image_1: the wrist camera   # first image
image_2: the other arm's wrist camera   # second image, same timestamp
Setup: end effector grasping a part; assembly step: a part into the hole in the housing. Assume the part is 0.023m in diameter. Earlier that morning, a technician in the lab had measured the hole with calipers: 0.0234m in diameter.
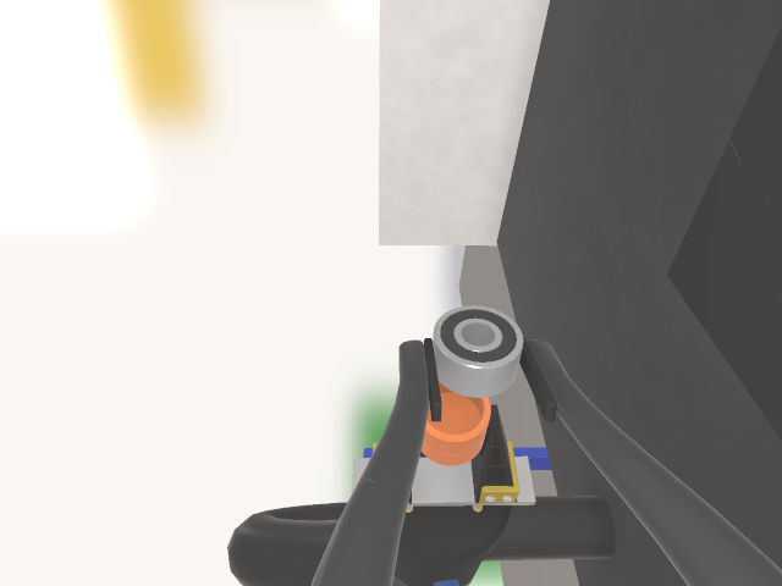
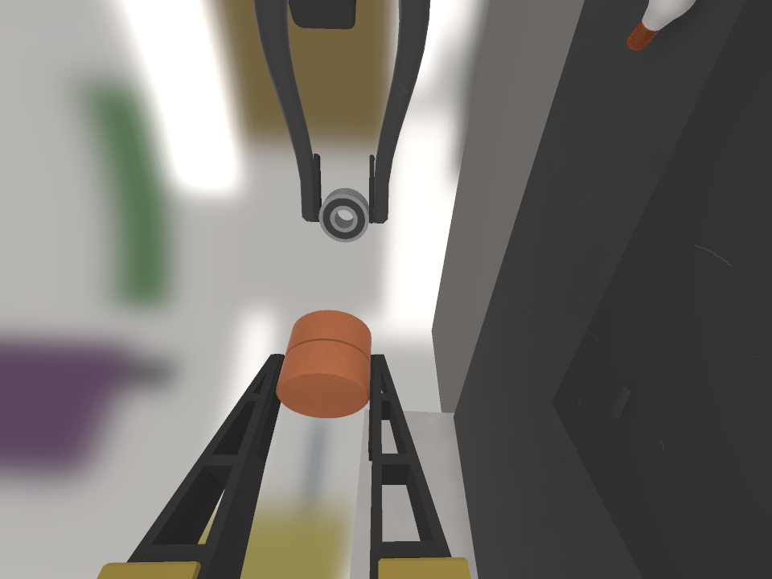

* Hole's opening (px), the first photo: (453, 405)
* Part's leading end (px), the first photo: (473, 364)
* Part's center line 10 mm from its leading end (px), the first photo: (477, 338)
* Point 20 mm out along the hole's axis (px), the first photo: (457, 378)
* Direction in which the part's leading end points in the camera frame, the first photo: [0.01, 0.77, 0.64]
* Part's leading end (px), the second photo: (343, 219)
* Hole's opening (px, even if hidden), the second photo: (332, 336)
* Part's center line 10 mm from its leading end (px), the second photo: (346, 212)
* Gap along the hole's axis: 55.8 mm
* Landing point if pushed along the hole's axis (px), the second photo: (329, 304)
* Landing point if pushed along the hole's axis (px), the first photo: (458, 447)
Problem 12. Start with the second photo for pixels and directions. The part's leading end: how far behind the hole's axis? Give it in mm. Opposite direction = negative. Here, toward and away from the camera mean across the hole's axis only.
-16.1
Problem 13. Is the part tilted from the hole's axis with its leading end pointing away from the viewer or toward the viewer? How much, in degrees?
Toward, 10°
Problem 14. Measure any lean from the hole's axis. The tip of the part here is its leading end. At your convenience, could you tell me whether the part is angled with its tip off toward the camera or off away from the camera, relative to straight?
Toward
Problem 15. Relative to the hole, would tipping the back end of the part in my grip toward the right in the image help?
No
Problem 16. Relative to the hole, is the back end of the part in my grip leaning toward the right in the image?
Yes
